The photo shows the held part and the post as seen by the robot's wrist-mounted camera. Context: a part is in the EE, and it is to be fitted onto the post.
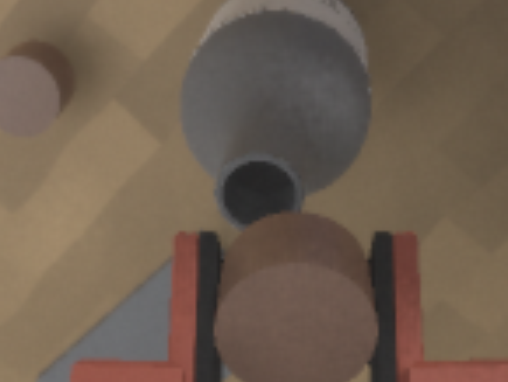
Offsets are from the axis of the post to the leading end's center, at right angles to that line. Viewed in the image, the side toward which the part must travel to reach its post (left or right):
Left
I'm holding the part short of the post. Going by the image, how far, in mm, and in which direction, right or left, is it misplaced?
7 mm, right
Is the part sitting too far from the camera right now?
Yes
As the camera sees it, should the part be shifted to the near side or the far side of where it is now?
the near side
